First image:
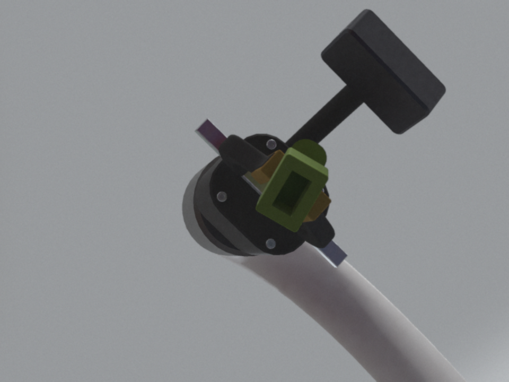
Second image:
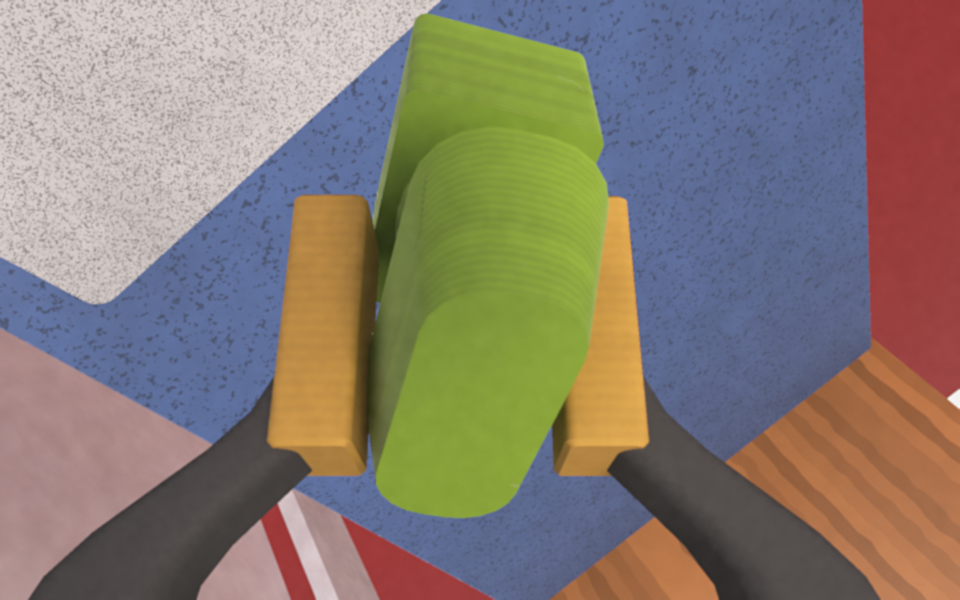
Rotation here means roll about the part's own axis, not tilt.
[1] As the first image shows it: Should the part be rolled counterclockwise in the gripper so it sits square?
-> no

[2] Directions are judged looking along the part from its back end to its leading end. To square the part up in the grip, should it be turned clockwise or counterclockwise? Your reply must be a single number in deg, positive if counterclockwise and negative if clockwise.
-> +15
